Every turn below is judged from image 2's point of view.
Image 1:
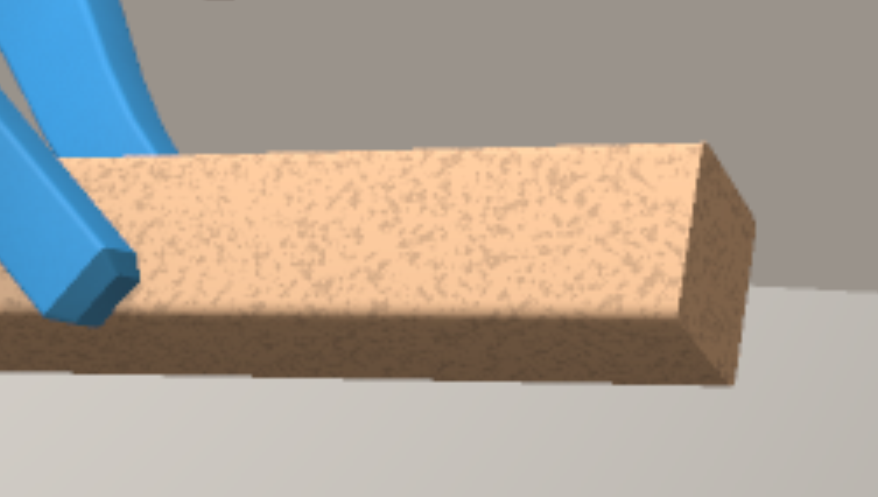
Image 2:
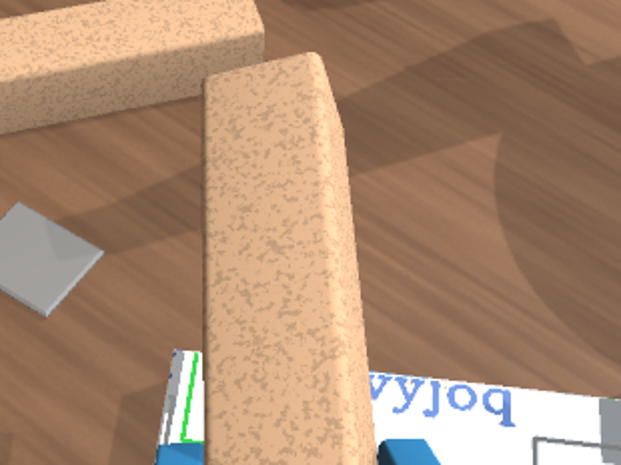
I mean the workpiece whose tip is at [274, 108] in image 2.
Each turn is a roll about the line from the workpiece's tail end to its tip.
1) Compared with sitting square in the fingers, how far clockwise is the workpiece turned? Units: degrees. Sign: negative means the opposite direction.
-17

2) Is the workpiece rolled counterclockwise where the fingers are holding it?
yes
